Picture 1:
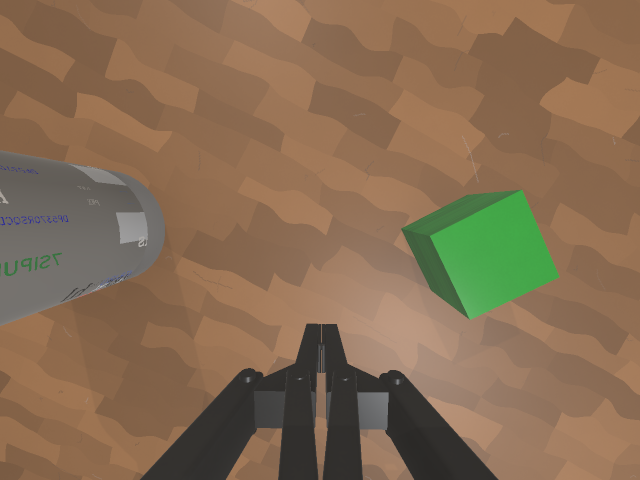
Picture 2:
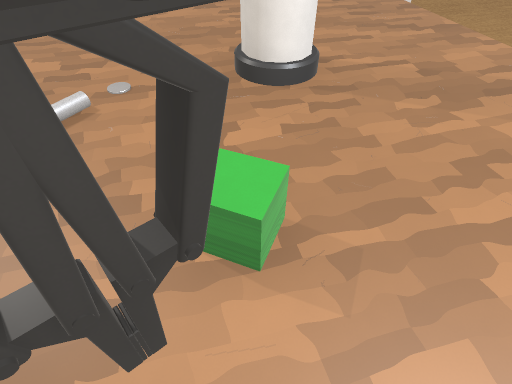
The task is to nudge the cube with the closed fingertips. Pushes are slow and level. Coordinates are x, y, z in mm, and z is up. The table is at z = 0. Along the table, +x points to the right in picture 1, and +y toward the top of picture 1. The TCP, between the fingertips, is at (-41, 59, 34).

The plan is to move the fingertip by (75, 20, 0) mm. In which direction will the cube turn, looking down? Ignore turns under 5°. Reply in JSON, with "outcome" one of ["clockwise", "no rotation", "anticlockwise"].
{"outcome": "anticlockwise"}
